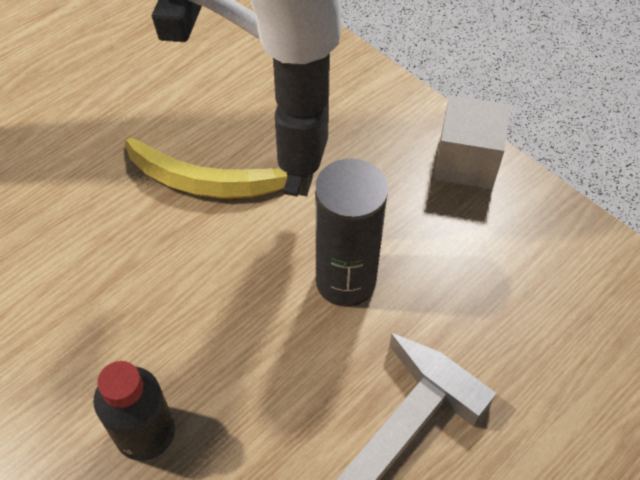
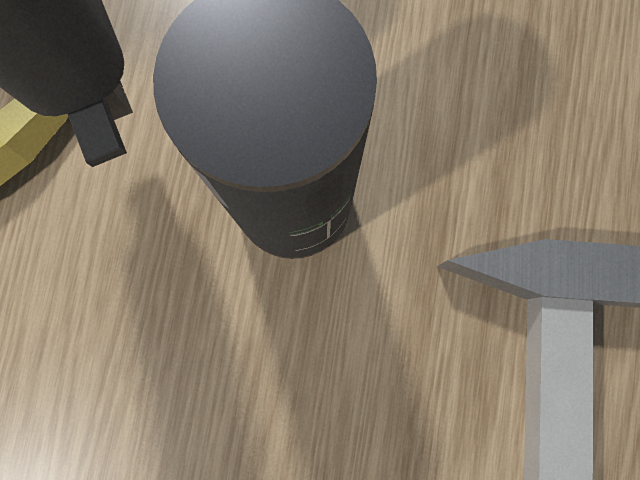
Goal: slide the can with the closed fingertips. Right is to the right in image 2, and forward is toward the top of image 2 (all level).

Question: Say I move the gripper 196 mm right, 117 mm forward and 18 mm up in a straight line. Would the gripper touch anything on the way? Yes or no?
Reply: Yes
